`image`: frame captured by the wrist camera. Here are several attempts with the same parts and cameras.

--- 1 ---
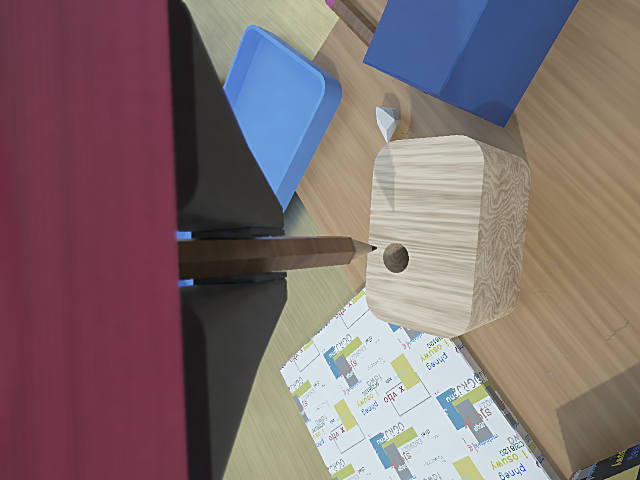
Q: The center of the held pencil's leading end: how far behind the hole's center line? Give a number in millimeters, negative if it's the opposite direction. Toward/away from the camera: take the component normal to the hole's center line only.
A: -3.6
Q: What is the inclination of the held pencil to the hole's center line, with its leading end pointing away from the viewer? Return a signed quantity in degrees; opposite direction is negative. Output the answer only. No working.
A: 0.0
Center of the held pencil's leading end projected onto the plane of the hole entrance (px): (402, 246)

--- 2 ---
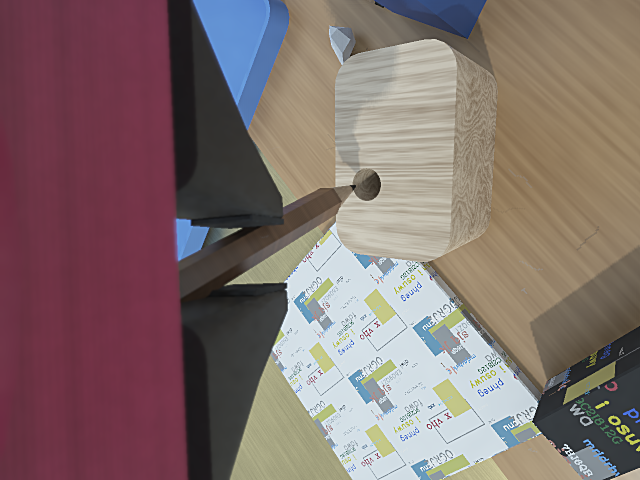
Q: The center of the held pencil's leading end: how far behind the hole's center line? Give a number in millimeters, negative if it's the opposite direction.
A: 1.6
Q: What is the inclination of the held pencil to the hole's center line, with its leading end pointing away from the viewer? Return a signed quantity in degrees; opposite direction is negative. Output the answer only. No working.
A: 0.6
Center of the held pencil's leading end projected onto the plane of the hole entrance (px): (362, 185)

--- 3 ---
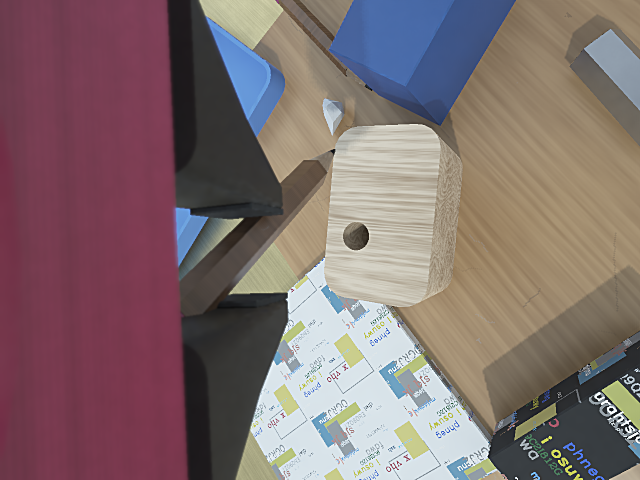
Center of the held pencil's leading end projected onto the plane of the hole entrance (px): (364, 163)

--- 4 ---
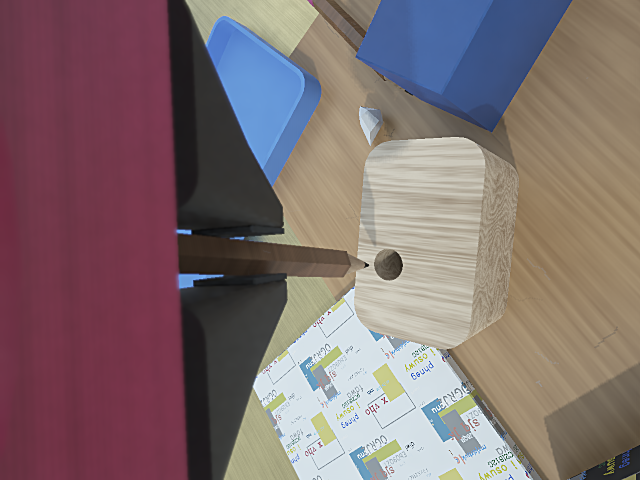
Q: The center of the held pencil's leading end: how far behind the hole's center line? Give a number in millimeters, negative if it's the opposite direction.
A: 3.5
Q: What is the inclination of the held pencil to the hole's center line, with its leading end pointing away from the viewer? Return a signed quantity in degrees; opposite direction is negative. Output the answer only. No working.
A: -1.7
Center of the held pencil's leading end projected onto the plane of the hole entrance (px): (379, 263)

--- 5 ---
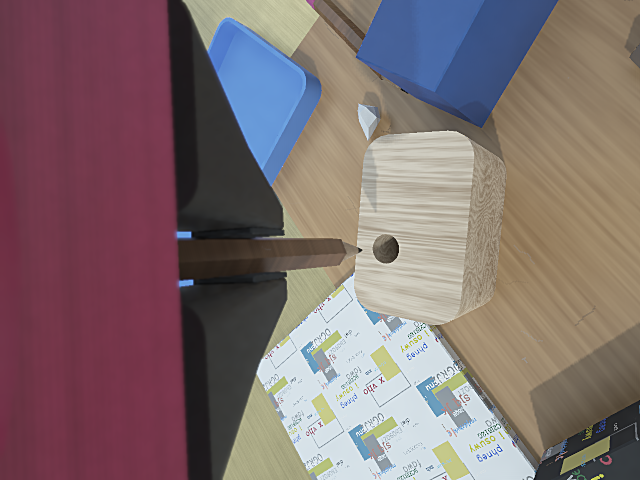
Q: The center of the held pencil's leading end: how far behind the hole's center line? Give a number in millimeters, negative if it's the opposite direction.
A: 0.0
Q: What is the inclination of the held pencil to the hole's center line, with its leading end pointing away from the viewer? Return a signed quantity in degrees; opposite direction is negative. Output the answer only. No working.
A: 0.2
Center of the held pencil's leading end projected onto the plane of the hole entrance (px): (385, 248)

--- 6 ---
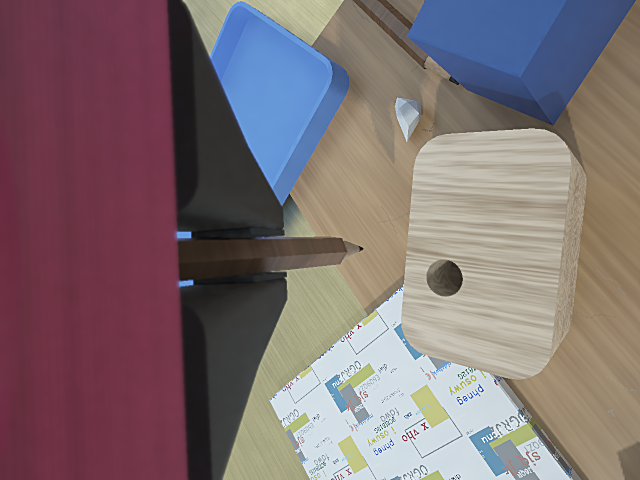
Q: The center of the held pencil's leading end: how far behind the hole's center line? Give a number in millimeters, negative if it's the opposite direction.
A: 28.6
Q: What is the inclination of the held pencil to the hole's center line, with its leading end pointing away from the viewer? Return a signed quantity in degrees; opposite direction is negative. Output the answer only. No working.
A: 0.3
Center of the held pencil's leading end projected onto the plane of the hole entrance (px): (362, 248)

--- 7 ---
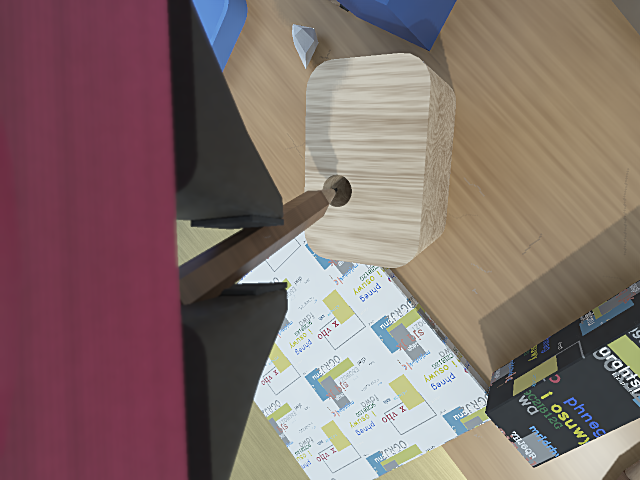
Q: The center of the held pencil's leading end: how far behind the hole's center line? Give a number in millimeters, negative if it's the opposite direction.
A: 0.0
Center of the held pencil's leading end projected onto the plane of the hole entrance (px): (336, 189)

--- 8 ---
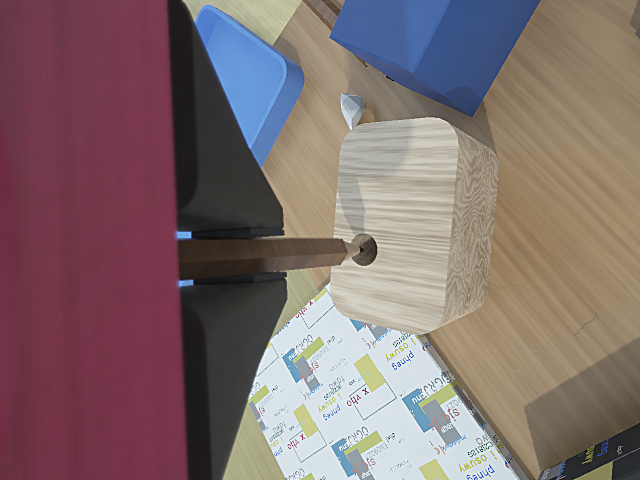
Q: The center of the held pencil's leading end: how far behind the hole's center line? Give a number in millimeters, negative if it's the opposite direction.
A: 0.0
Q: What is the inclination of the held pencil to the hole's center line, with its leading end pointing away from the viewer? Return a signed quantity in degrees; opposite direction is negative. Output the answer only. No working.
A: 0.0
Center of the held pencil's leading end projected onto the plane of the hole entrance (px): (363, 249)
